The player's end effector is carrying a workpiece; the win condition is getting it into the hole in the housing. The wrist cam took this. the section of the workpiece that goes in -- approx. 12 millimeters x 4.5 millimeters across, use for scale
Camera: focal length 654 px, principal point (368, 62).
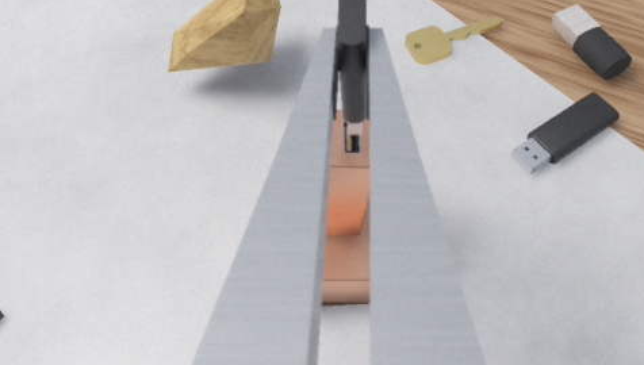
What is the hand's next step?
Swing the workpiece's tail end 6° right and 10° to the far side, pivoting on its tip. Turn it 3° counterclockwise, as seen from its tail end. Then slide it straight in.
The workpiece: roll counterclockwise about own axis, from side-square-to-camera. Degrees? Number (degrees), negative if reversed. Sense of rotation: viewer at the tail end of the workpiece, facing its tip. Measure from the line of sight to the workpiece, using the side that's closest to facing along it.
-2
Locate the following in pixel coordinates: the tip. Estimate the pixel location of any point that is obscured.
(355, 117)
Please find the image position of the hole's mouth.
(351, 137)
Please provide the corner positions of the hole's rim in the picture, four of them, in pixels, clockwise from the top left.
(343, 121), (358, 122), (359, 153), (345, 152)
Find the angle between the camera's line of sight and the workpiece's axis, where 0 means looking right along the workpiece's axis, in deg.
28°
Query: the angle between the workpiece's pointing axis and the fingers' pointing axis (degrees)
67°
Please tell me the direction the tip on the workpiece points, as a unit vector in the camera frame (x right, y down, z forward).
[0.00, 0.54, 0.84]
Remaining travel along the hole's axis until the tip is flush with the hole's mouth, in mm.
10.6 mm
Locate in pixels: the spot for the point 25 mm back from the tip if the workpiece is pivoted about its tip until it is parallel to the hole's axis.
(365, 64)
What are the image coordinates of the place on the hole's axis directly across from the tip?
(355, 117)
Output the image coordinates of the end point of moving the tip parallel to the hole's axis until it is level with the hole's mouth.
(351, 137)
